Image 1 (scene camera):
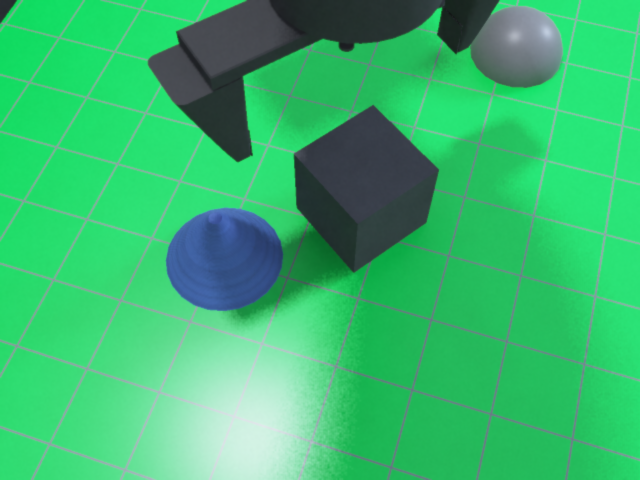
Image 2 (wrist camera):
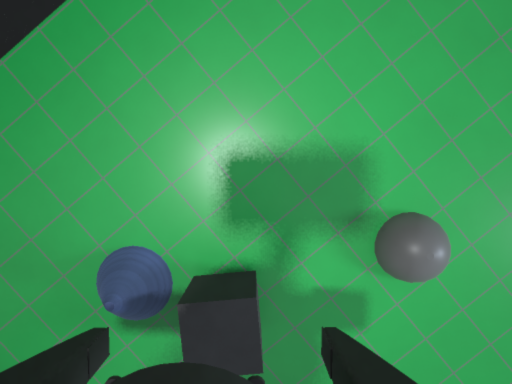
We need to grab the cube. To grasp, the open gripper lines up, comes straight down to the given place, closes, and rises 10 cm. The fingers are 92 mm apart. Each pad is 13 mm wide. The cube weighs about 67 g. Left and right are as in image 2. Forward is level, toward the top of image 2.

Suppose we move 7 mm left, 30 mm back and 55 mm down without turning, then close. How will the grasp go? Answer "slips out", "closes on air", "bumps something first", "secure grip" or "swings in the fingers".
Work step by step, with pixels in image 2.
Open fingertips: (144, 335) and (289, 335)
Their height above the table: 14 mm
Way in: clear.
The fingers overlap it by 28 mm from their tips.
Width at the pads: 41 mm
Once gripped, the pads press on it head-on.
Weight: about 67 g
Center of mass: (224, 319), 17 mm horizontally from the middle of where it's gripped
The pads can hold that.
Answer: secure grip

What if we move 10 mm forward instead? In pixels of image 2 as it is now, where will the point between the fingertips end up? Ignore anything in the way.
(215, 318)

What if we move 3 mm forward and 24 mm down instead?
(221, 308)
